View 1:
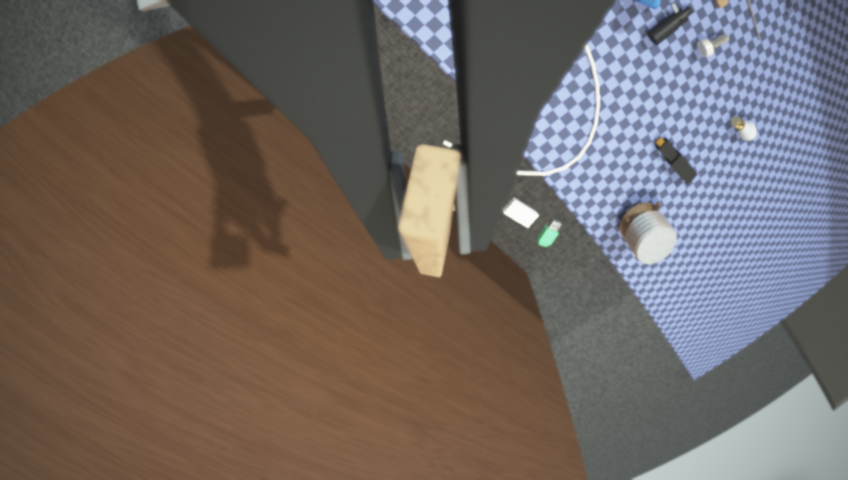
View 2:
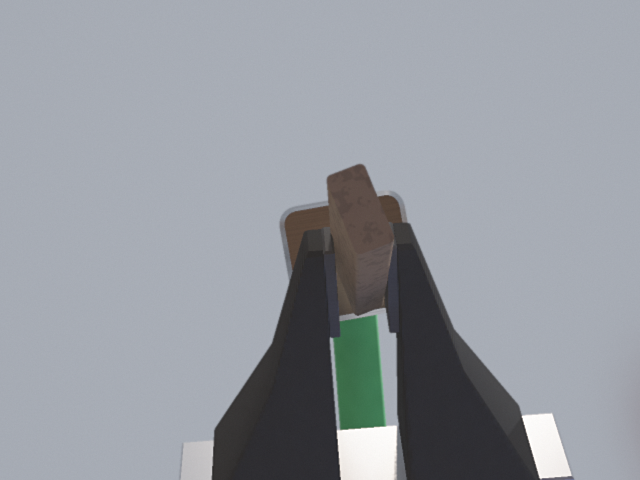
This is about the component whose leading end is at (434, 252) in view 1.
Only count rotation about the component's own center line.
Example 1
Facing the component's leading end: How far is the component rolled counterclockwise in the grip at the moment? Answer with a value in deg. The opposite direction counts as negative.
17
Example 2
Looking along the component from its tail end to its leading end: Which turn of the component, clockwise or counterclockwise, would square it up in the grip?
Counterclockwise
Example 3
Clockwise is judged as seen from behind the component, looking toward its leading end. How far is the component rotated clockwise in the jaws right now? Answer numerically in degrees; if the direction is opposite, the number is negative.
17
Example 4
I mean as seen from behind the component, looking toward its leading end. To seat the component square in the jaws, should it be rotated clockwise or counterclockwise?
Counterclockwise
